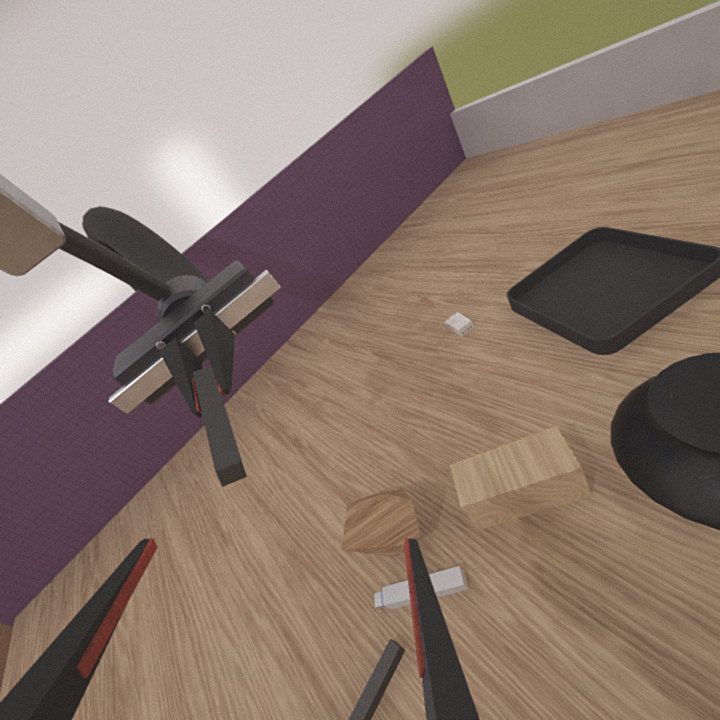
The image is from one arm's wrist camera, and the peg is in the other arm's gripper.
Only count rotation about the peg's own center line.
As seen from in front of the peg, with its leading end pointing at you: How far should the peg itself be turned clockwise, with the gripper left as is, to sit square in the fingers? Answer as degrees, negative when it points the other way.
-26

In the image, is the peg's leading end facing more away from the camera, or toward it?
Toward

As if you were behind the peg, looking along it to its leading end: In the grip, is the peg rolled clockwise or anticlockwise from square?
Anticlockwise

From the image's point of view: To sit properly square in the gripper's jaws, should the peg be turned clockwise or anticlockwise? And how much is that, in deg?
Anticlockwise, 26 deg
